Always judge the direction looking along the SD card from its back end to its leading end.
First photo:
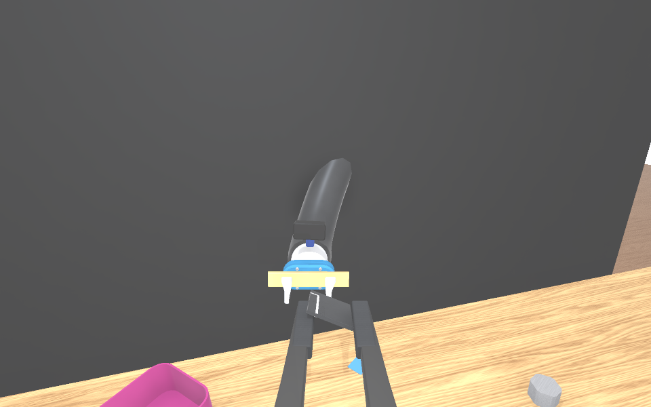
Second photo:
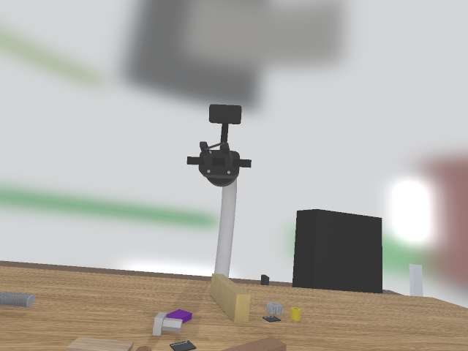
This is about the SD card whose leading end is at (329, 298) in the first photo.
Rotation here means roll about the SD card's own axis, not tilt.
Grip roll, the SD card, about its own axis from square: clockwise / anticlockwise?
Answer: clockwise

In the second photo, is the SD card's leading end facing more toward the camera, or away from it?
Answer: toward
